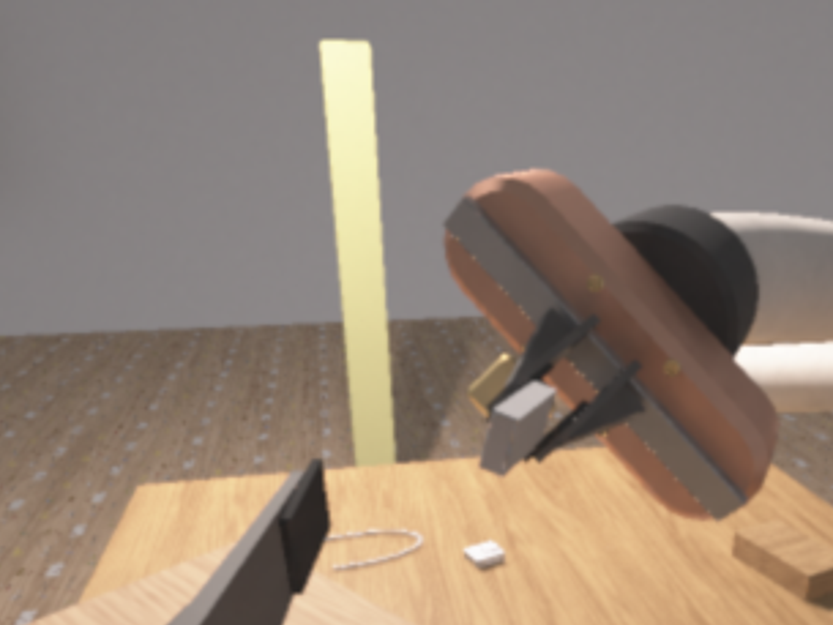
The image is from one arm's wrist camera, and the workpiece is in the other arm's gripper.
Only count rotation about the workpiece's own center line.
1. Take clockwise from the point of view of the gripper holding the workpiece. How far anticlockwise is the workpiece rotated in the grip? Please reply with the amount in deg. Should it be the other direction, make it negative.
-28
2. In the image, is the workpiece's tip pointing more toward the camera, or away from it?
toward
